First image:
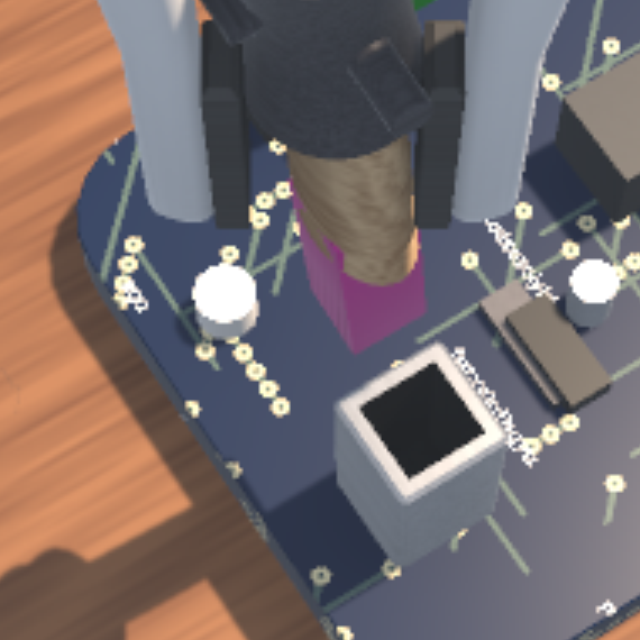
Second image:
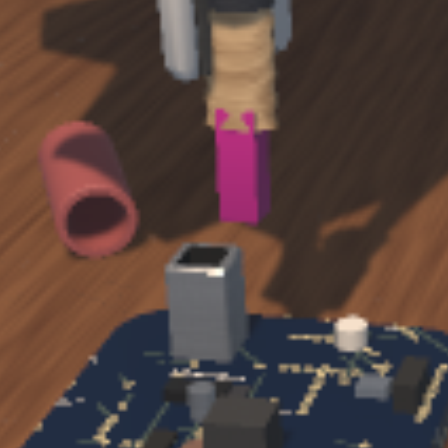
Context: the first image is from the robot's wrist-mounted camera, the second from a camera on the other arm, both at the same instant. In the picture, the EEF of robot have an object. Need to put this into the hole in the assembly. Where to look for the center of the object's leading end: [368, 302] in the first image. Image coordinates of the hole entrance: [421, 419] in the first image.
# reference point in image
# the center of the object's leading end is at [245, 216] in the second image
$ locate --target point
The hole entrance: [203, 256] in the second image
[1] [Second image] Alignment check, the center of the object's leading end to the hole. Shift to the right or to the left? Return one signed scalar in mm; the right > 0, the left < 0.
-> -7
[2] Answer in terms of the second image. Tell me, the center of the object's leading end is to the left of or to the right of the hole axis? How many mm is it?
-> 7 mm right
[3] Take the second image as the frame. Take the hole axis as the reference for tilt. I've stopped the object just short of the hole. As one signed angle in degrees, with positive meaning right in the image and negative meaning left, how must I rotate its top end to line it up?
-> -2°
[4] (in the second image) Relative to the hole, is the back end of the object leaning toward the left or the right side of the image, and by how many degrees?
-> Toward the right side, 2 degrees
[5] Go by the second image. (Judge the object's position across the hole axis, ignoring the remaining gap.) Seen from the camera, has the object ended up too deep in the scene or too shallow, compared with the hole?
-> Too shallow
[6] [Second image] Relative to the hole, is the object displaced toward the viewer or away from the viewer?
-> Toward the viewer
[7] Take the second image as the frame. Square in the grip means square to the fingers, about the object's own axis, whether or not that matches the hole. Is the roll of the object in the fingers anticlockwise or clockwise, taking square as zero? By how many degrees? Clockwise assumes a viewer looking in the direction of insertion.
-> 31 degrees anticlockwise
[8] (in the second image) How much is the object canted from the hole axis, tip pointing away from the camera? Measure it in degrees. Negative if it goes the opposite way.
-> -4
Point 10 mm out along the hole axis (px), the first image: [426, 364]
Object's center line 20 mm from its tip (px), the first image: [350, 174]
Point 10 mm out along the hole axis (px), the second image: [198, 196]
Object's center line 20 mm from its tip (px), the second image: [240, 89]
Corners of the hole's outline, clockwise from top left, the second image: [189, 245], [231, 248], [217, 267], [174, 264]
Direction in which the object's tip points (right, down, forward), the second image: [-0.03, 0.94, 0.34]
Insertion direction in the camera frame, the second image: [-0.02, 0.91, 0.41]
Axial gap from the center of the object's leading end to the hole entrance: 7 mm
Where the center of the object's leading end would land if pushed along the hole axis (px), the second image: [248, 259]
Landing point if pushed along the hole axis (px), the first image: [367, 345]
